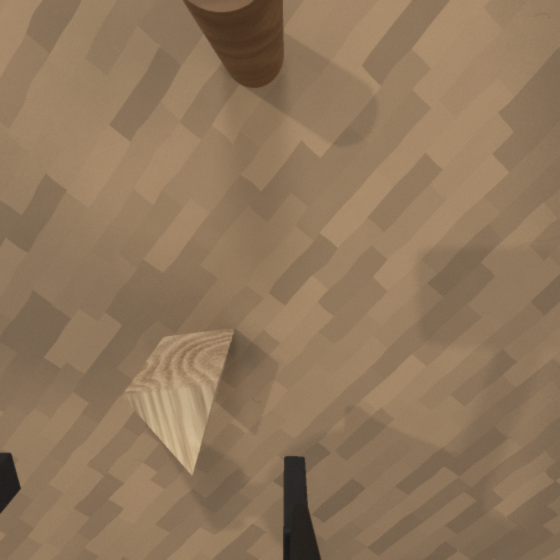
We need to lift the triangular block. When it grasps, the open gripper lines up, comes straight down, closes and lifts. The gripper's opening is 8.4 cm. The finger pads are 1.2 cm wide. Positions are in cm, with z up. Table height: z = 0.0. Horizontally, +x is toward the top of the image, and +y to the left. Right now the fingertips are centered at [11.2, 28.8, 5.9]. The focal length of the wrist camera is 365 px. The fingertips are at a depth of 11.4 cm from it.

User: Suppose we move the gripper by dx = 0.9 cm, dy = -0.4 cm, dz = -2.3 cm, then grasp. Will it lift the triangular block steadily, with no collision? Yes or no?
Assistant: Yes

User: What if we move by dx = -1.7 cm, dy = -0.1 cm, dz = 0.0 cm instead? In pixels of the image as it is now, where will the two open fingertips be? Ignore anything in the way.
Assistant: [33, 510] and [287, 514]

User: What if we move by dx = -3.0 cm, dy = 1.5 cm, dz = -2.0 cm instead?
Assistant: [31, 489] and [244, 492]
